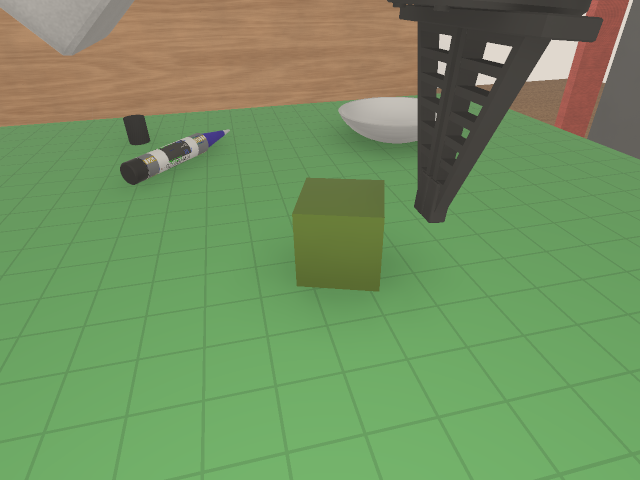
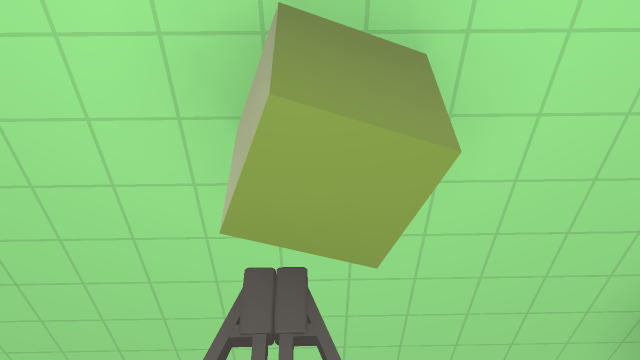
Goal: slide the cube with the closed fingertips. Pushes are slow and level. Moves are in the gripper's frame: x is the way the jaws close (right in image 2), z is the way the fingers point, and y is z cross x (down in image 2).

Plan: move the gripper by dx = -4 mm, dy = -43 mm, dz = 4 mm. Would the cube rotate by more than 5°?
Yes

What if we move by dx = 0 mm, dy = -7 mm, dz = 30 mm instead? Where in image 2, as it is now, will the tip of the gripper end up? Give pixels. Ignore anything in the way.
[279, 177]
